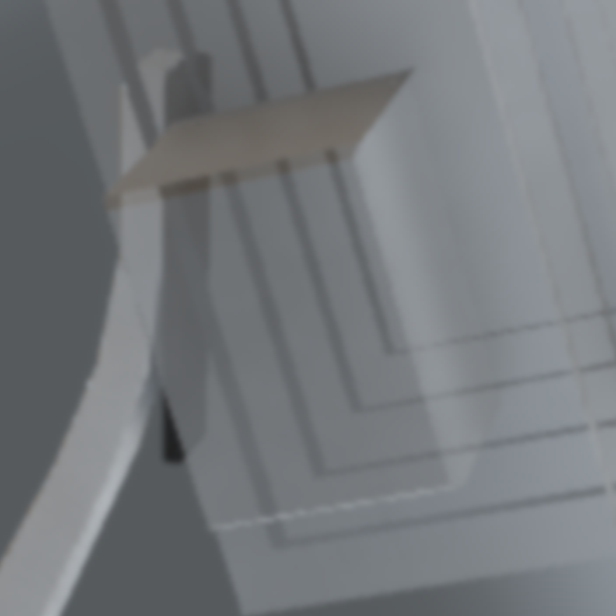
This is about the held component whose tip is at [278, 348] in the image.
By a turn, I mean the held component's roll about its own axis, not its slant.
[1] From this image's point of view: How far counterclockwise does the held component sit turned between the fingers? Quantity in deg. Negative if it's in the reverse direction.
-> 18.9
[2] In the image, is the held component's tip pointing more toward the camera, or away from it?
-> toward
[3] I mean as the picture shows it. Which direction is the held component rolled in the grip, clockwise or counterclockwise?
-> counterclockwise
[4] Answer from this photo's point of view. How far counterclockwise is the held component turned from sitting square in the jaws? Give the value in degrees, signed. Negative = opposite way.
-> 18.9
